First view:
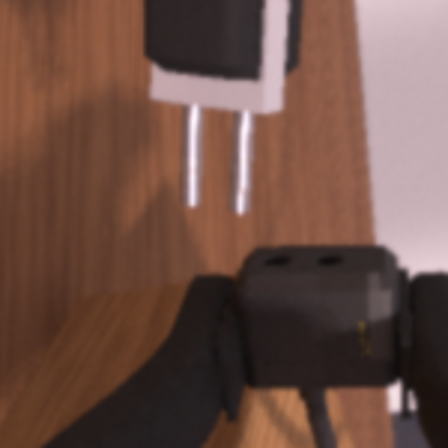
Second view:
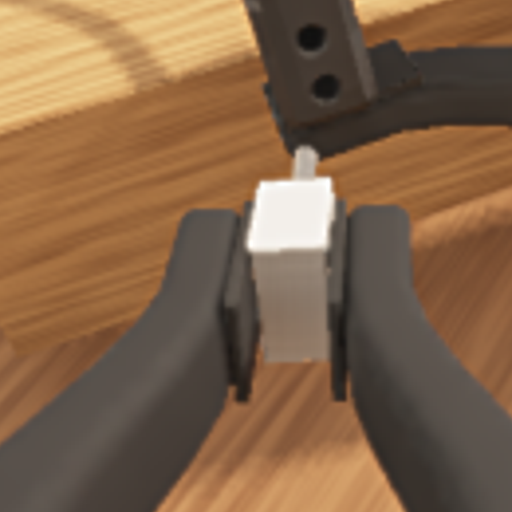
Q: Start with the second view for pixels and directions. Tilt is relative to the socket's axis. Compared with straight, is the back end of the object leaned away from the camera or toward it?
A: Toward the camera
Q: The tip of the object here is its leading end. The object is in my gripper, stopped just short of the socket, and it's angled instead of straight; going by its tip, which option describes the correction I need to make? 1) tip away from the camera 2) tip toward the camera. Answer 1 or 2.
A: 2
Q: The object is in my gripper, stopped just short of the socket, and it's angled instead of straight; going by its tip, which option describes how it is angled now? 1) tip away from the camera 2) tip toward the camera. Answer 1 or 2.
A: 1
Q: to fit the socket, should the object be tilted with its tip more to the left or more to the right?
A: left
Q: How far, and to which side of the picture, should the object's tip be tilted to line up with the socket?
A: 10° to the left
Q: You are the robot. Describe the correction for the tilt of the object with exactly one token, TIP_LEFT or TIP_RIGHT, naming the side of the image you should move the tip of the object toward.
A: TIP_LEFT
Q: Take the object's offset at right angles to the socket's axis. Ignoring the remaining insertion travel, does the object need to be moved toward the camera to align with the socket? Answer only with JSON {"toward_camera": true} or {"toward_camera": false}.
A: {"toward_camera": true}
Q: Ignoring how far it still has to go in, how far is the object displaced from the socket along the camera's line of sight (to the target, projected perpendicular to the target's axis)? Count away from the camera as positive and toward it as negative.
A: +14 mm
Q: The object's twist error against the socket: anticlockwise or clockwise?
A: The twist error is clockwise.
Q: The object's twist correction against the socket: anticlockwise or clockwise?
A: The twist correction is anticlockwise.
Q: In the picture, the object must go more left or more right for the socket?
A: More right
